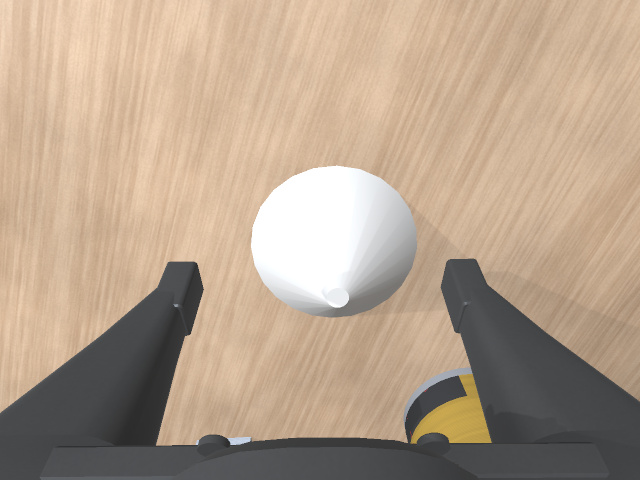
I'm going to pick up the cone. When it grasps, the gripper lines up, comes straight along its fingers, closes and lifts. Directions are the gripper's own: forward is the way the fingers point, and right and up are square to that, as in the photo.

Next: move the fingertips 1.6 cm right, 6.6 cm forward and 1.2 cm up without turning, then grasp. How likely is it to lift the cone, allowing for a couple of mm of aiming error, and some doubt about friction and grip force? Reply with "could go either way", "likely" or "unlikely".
unlikely

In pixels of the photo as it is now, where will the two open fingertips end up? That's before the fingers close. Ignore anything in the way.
(271, 138) and (450, 137)

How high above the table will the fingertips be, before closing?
0.7 cm
